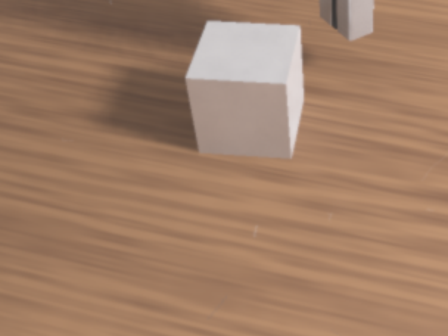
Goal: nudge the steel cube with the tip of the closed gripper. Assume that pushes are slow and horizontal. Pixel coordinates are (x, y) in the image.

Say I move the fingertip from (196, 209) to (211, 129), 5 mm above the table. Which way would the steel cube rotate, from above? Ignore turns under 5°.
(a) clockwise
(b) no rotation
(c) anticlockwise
a

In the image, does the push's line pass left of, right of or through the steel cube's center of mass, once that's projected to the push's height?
Left of it

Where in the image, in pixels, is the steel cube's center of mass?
(249, 89)
